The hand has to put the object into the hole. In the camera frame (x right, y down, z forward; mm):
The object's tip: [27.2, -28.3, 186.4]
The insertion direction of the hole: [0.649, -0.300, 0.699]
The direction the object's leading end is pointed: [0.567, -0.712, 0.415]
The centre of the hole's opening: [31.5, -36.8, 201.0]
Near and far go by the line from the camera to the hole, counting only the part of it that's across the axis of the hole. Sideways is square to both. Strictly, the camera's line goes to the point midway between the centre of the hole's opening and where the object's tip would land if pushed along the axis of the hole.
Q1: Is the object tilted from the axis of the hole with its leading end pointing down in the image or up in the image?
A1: up

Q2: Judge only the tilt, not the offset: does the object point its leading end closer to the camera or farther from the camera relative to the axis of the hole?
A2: closer

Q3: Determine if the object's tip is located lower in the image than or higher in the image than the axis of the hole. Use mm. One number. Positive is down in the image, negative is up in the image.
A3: 5.0

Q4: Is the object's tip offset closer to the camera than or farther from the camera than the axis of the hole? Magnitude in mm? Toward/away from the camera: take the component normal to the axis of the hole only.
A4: closer, 6.0 mm
